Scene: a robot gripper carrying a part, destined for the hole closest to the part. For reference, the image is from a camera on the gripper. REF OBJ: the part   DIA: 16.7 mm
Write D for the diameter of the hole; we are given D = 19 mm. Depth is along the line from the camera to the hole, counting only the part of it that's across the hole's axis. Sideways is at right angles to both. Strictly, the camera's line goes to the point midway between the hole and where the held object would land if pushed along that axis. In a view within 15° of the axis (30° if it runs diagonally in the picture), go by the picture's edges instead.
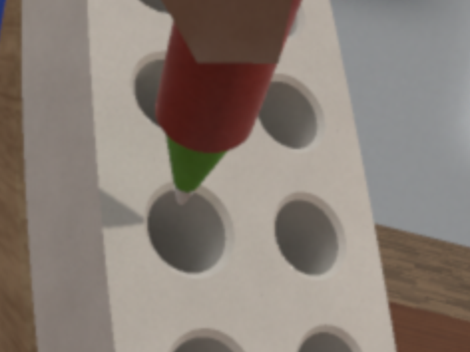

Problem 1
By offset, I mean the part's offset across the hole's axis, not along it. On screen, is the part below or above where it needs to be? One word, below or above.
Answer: above
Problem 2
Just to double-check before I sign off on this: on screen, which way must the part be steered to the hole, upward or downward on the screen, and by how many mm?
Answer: Downward, 5.7 mm
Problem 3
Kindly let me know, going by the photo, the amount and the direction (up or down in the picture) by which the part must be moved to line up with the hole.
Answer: Down, 5.7 mm
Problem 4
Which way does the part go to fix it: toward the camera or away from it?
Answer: Away from the camera, 5.1 mm.
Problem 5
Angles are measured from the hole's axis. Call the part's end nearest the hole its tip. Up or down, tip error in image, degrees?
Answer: Down 20.8°
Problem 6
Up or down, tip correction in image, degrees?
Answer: Up 20.8°
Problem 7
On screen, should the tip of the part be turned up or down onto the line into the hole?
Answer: up
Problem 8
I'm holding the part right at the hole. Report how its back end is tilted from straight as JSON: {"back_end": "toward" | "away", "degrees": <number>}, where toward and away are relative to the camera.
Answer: {"back_end": "toward", "degrees": 8.2}
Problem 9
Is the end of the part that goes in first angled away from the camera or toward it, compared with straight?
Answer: away
